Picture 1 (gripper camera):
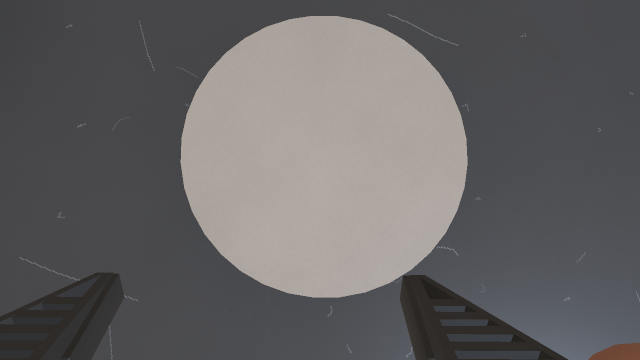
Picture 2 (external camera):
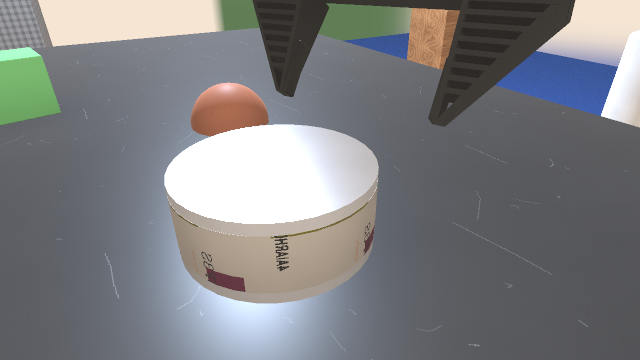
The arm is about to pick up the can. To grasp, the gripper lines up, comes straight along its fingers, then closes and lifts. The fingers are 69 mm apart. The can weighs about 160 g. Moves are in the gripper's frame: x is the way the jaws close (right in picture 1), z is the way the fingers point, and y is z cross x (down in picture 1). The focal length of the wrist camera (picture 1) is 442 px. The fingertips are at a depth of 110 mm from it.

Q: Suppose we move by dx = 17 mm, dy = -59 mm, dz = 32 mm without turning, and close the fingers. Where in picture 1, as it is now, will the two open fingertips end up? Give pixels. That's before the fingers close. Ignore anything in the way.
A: [199, 18] and [471, 25]

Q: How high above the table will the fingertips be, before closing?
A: 58 mm

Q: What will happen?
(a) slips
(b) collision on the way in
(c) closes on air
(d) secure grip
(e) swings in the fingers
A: c

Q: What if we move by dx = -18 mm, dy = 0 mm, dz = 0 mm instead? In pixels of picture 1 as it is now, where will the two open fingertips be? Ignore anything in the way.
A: [49, 284] and [331, 286]

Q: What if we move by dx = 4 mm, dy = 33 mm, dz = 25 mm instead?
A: [180, 310] and [386, 311]

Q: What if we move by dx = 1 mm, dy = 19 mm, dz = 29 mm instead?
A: [171, 269] and [382, 270]

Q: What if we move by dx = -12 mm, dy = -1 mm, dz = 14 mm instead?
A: [97, 247] and [350, 249]

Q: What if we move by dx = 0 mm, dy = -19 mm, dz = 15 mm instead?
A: [131, 189] and [398, 192]
